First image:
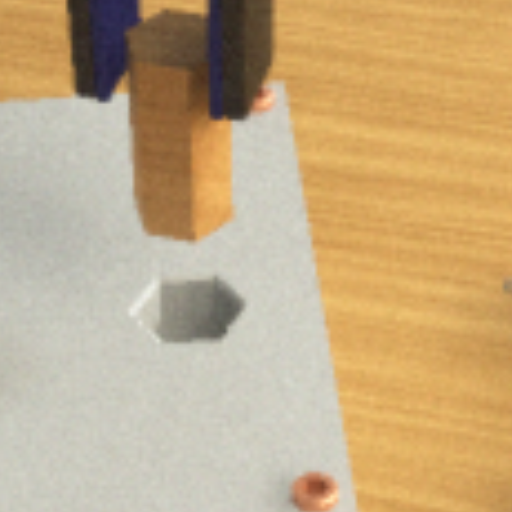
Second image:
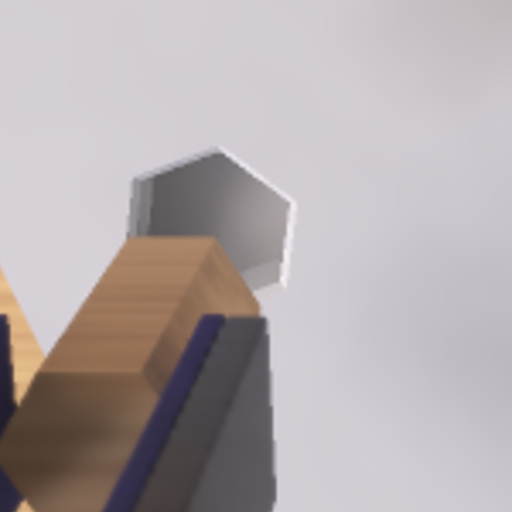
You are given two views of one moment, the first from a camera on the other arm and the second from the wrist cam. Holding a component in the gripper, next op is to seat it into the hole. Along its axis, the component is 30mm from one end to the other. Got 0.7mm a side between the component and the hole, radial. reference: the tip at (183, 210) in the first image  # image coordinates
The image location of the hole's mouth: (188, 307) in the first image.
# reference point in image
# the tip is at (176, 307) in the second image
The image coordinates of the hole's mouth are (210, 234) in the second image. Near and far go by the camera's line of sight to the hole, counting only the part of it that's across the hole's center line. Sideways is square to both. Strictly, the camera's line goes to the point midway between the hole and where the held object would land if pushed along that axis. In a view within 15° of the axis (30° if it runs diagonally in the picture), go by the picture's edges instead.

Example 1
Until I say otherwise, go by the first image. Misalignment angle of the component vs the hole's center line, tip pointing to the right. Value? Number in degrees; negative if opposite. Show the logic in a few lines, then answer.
Tip at (183, 210)
30 mm back along its center line: (176, 41)
If it were straight, that would be at (175, 37)
The difference has a component of 1.1 px to the right
At about 7.28 px/mm, that's 1.1 / 7.28 = 0.2 mm
Its tail end leans asin(0.2 / 30) = 0° that way
Answer: 0

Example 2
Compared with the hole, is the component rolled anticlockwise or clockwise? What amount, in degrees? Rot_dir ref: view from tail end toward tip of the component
21° clockwise

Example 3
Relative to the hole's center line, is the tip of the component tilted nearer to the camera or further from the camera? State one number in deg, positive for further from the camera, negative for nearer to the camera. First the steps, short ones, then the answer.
Tip at (183, 210)
30 mm back along its center line: (176, 41)
If it were straight, that would be at (175, 37)
The difference has a component of 3.6 px nearer to the camera
At about 4.0 px/mm, that's 3.6 / 4.0 = 0.9 mm
Its tail end leans asin(0.9 / 30) = 2° that way, so its tip points further from the camera
Answer: 2
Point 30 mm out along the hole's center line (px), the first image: (180, 148)
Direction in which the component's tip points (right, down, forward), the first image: [0.04, 0.73, 0.68]
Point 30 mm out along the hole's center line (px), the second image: (150, 359)
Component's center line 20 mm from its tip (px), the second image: (126, 398)
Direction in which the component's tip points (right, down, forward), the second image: [0.00, -0.29, 0.96]
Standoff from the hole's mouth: 18.6 mm
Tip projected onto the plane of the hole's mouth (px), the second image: (210, 234)
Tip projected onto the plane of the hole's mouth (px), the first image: (188, 307)

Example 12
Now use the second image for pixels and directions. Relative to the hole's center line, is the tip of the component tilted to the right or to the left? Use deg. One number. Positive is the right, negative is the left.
1
